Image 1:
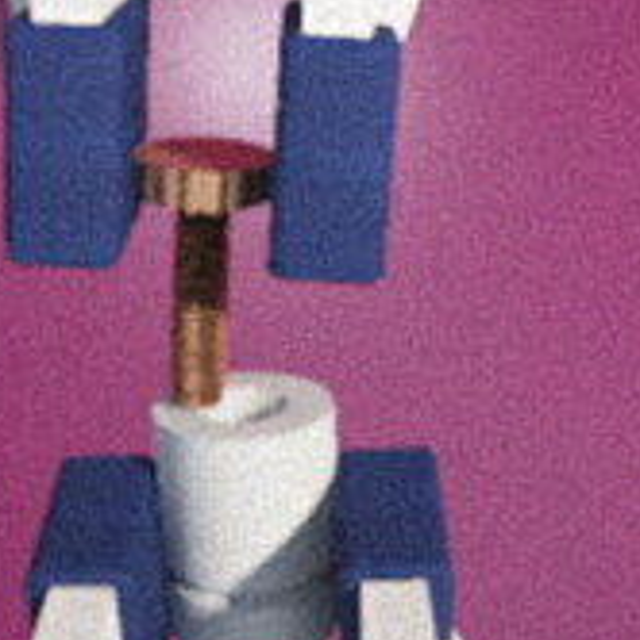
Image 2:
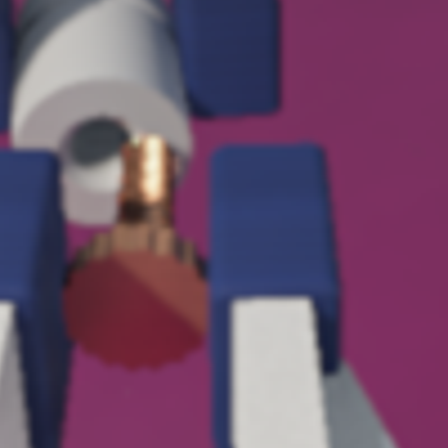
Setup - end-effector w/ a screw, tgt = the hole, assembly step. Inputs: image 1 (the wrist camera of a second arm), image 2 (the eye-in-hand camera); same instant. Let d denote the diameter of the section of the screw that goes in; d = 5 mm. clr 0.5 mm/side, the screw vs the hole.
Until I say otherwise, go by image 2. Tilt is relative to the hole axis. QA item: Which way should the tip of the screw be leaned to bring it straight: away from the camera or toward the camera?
The tip should be leaned 3° toward the camera.
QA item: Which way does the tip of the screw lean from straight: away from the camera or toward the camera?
The tip leans 3° away from the camera.
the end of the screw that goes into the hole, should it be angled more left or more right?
left
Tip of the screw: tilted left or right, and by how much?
Right by 5°
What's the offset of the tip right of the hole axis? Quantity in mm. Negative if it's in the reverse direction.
4
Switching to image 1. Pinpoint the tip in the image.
(197, 399)
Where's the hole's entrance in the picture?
(242, 404)
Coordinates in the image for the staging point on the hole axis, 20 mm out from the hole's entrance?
(230, 181)
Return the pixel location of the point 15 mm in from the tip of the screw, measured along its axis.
(202, 237)
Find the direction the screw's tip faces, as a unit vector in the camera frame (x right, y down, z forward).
[-0.04, 0.94, 0.34]
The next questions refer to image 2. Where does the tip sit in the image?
(148, 158)
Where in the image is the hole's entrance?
(102, 153)
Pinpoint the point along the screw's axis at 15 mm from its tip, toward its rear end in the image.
(141, 256)
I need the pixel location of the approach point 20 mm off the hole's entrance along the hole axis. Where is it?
(111, 298)
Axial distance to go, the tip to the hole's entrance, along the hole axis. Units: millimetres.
0 mm
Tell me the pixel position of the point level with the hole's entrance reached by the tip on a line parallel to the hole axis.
(148, 156)
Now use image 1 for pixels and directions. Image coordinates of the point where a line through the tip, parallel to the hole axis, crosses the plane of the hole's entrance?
(197, 403)
